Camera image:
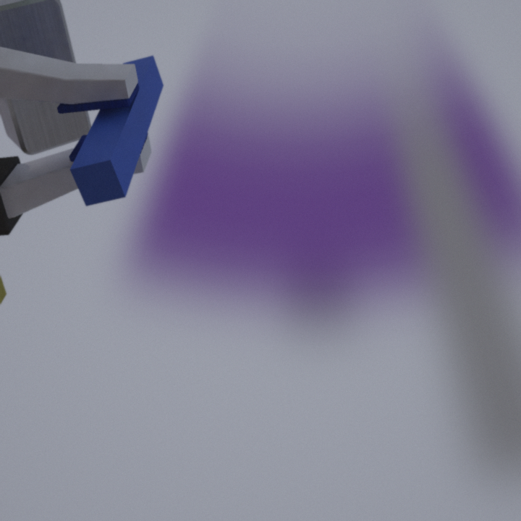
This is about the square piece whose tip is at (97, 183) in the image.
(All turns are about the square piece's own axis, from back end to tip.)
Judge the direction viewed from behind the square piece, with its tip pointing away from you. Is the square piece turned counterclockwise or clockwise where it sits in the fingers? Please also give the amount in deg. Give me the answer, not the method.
8° clockwise
